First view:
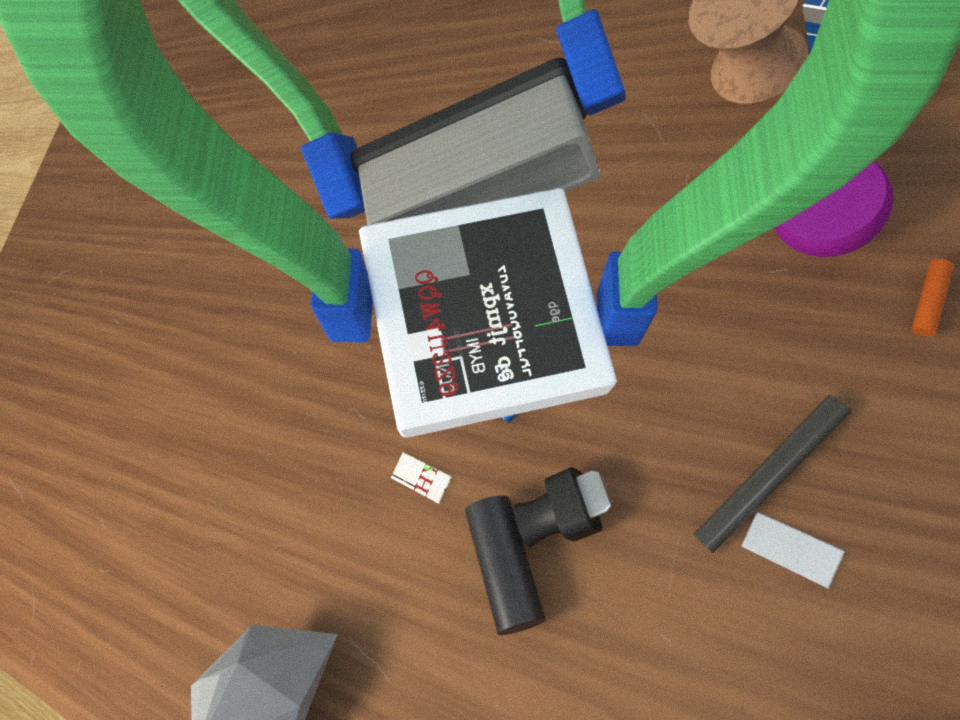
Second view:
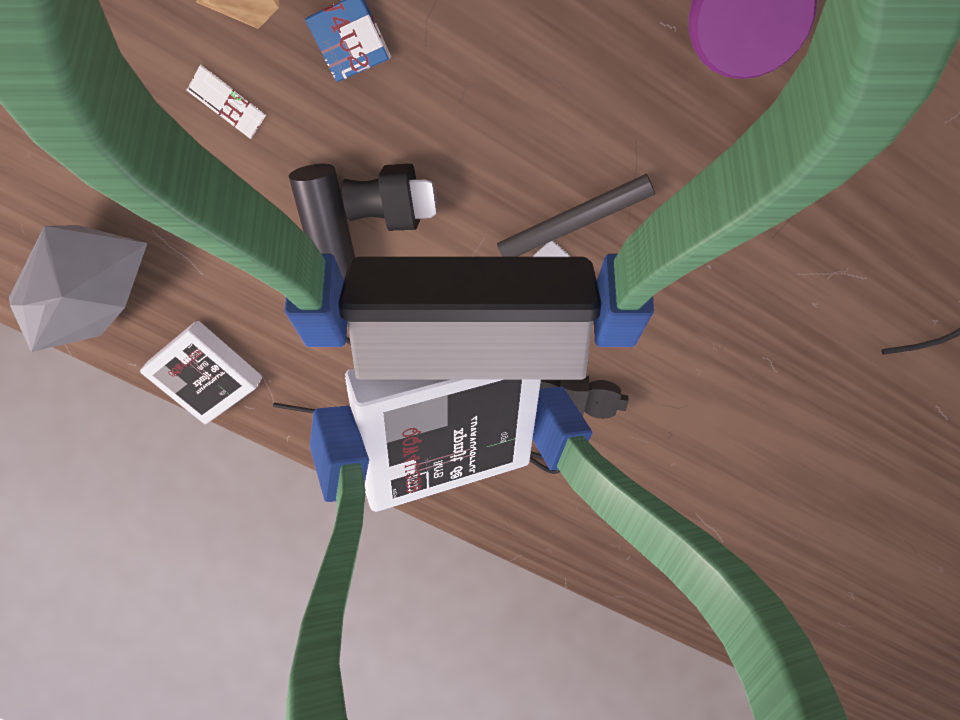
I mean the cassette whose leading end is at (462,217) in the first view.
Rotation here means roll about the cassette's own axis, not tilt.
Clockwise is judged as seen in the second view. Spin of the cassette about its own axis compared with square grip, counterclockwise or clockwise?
counterclockwise
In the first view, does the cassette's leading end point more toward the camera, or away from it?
away
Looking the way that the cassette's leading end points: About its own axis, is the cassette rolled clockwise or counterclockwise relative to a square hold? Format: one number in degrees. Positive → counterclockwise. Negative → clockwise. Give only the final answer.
-1.5
